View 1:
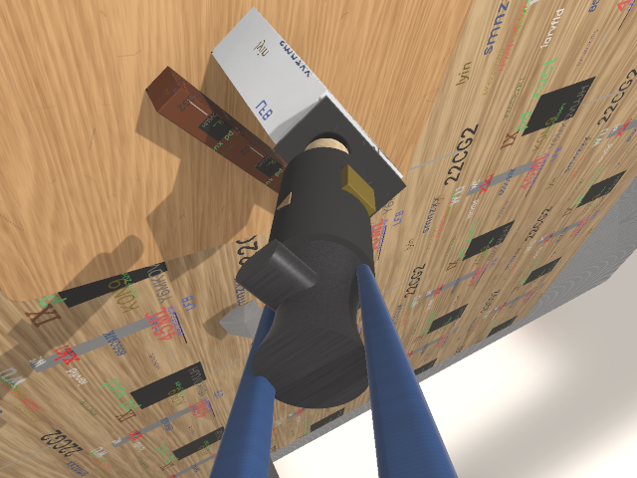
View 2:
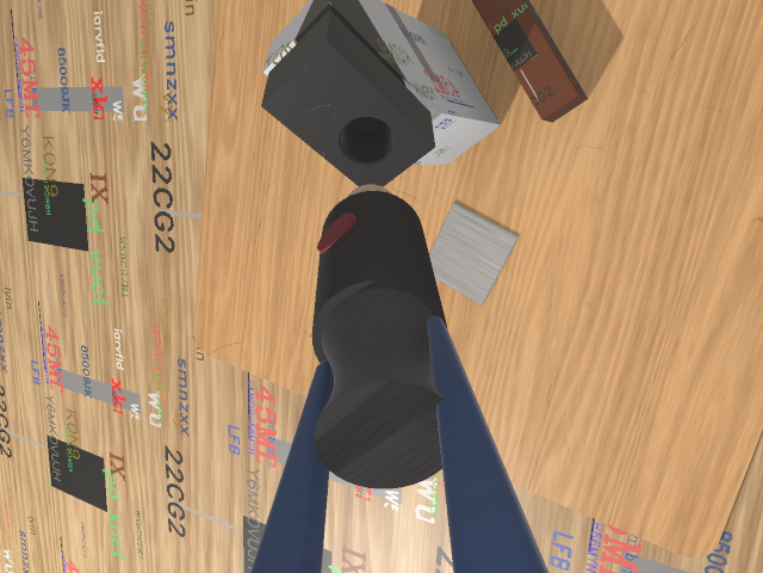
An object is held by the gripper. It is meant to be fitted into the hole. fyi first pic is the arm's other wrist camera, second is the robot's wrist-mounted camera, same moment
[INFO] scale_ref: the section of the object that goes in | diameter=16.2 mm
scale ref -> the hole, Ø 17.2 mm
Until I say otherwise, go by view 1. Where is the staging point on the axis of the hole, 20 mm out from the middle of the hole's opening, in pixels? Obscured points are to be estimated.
(328, 163)
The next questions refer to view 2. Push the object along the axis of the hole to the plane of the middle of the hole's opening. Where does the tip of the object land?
(370, 149)
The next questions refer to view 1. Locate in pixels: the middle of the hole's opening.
(328, 154)
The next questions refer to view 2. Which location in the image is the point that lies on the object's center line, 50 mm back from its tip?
(377, 300)
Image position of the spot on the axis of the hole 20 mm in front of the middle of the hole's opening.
(367, 179)
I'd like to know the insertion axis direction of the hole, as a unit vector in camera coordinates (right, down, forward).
[-0.02, -0.73, 0.68]
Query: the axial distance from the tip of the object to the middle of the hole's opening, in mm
30.5 mm
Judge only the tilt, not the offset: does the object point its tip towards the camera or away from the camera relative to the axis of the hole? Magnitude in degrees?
Away, 17°
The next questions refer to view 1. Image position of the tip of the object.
(326, 159)
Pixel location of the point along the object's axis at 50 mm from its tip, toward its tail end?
(320, 244)
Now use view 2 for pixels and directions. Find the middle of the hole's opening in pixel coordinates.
(367, 141)
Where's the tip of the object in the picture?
(370, 209)
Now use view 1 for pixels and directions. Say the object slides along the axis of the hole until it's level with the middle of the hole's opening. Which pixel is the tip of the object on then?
(325, 147)
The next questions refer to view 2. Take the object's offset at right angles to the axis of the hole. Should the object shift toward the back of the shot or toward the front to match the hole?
Toward the front
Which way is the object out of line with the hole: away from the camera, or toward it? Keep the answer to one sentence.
It is out of line away from the camera.
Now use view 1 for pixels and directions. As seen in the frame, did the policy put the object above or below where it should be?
Above
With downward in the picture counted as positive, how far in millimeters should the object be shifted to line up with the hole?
+3.0 mm
